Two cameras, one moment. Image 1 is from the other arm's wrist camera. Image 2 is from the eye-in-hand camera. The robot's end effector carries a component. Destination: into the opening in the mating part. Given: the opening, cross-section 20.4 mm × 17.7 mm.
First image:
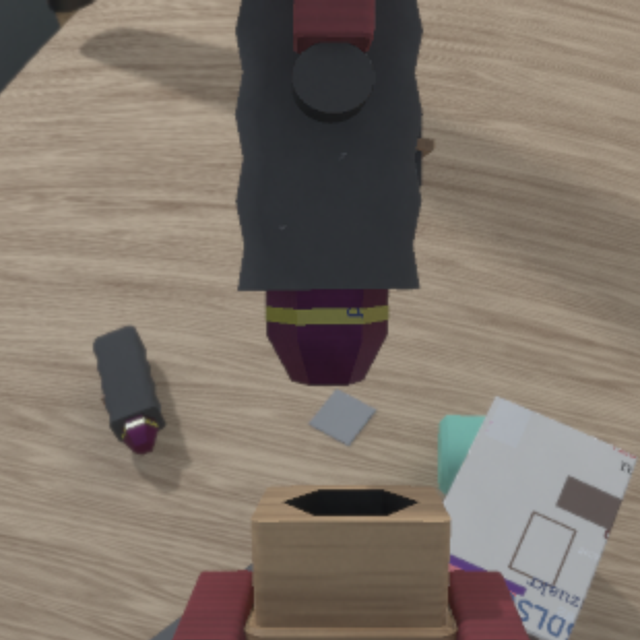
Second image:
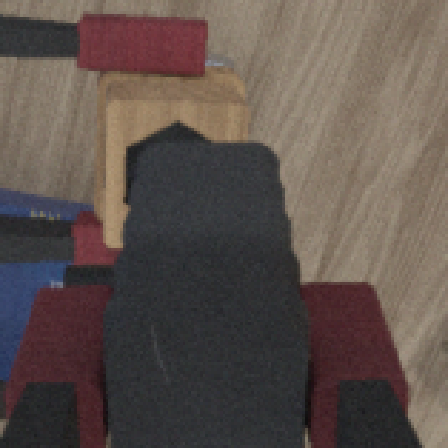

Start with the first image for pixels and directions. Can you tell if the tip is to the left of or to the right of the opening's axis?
Left
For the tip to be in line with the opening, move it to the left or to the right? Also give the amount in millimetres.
3.3 mm right
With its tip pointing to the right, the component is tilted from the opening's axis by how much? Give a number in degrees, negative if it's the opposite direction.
0
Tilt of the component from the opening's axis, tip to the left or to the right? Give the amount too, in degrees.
0°
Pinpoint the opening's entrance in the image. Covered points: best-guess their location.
(350, 501)
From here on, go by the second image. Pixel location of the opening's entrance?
(175, 176)
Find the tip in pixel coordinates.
(208, 191)
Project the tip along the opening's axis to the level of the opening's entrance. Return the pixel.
(197, 158)
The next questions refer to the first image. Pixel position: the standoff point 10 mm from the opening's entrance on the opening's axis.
(350, 433)
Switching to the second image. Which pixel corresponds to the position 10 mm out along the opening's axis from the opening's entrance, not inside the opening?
(180, 196)
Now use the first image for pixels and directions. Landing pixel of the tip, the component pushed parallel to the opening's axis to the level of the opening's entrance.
(328, 496)
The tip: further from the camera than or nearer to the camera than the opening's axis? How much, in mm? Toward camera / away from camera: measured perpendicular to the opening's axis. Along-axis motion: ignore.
3.8 mm further
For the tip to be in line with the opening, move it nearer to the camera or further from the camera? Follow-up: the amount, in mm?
3.8 mm nearer
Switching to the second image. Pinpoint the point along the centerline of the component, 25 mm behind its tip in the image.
(208, 252)
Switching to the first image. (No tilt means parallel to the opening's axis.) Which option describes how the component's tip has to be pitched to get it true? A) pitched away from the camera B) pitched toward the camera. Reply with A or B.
B
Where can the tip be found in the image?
(327, 380)
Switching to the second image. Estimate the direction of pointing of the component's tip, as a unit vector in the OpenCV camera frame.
[0.02, -0.46, 0.89]
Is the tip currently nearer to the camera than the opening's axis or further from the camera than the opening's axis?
Nearer
